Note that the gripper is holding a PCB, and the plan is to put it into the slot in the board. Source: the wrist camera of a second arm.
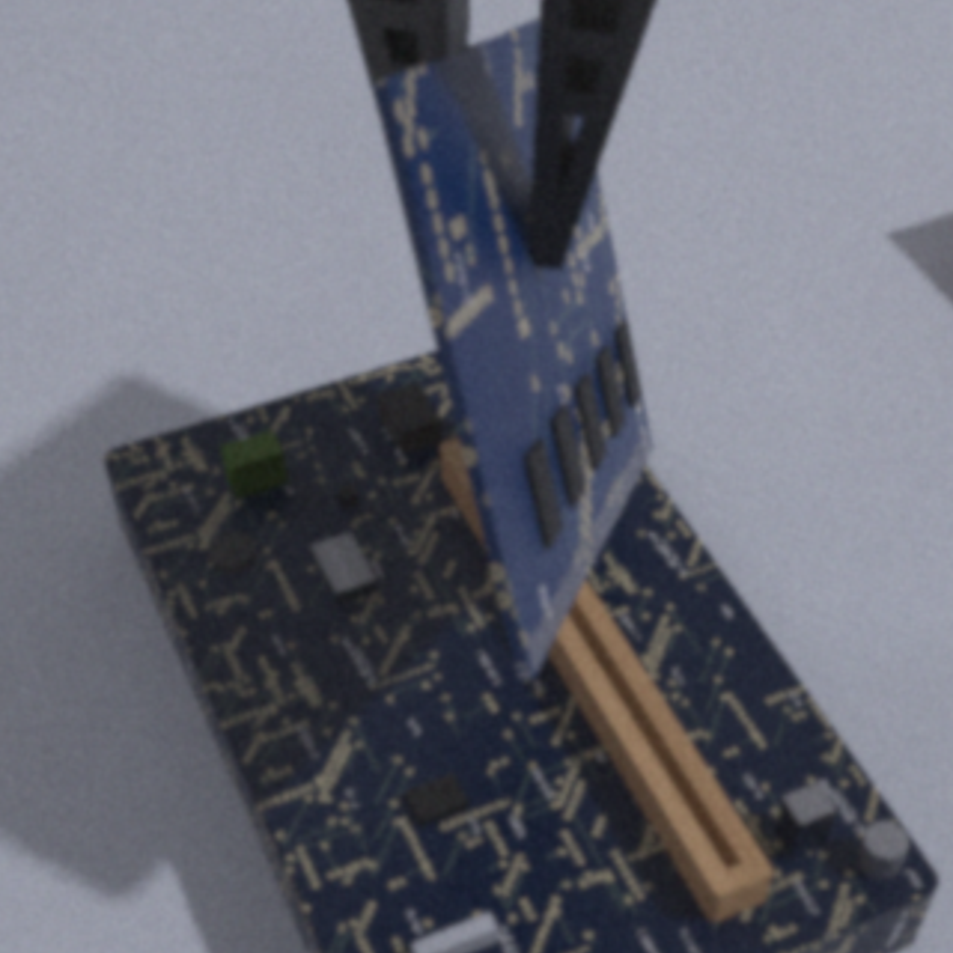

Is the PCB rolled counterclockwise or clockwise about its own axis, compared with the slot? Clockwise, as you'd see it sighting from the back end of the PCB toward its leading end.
clockwise
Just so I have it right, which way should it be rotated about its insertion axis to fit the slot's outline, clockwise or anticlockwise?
Anticlockwise
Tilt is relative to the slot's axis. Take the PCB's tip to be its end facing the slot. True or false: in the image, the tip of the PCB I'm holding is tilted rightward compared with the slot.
True
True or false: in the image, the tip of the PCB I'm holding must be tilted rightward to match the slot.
False
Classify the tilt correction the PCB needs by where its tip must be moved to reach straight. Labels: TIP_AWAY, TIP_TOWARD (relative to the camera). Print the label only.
TIP_AWAY
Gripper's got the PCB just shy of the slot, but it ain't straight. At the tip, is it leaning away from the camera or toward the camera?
Toward
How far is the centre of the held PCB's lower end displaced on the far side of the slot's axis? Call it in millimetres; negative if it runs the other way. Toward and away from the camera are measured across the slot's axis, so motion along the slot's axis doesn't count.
0
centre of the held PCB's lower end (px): (597, 547)
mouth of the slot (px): (591, 638)
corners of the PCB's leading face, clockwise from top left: (641, 454), (651, 452), (537, 674), (523, 675)
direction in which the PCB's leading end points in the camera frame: [0.22, 0.89, 0.40]
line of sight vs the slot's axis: 39°
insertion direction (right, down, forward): [-0.02, 0.59, 0.81]
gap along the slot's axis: 20 mm
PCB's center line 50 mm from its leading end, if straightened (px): (620, 237)
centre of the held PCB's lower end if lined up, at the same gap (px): (597, 545)
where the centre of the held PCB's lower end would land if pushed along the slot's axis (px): (590, 639)
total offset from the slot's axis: 0 mm
